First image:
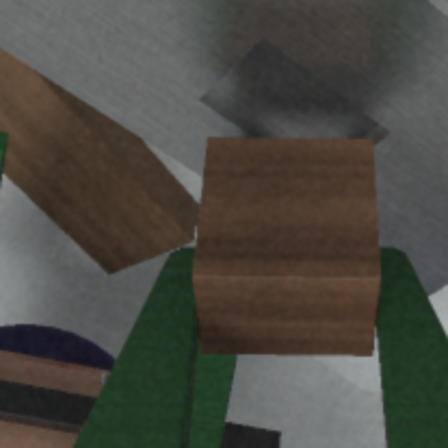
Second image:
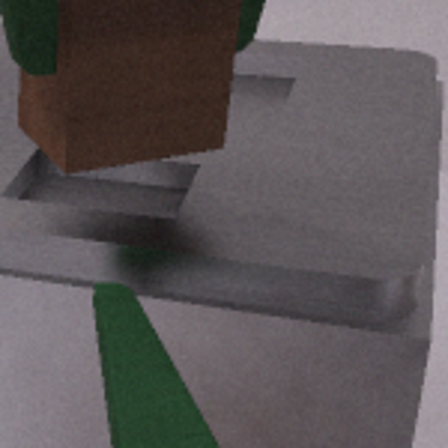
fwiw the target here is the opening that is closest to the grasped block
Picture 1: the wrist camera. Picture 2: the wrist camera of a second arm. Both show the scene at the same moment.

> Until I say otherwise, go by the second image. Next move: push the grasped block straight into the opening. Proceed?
Not yet. Tilt the grasped block's rear end 3° left, pivoting on its leading end. Roll it 41° clockwise, as seen from its rear end. Shift the grasped block 2.3 mm left and 3.3 mm away from the camera. Then slide it straight in.
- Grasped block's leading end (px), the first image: (290, 178)
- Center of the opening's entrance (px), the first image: (289, 122)
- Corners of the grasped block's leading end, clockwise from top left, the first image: (207, 135), (373, 137), (366, 217), (213, 215)
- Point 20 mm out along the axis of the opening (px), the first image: (281, 215)
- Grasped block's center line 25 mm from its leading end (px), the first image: (286, 311)
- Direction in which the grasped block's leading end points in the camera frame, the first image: [0.02, -0.73, 0.69]
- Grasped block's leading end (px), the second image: (118, 138)
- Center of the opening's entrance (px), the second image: (101, 180)
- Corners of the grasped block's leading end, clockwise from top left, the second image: (18, 128), (165, 106), (224, 149), (65, 175)
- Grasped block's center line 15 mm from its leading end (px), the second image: (125, 35)
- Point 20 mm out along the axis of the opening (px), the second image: (102, 49)
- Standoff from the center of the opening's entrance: 8.1 mm
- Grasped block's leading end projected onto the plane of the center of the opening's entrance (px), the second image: (117, 190)
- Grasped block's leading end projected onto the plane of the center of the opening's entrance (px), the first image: (293, 142)
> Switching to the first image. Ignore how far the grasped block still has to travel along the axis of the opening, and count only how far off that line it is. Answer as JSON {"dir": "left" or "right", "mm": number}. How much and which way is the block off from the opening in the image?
{"dir": "right", "mm": 0.9}
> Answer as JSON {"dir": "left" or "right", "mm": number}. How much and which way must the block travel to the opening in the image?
{"dir": "left", "mm": 0.9}
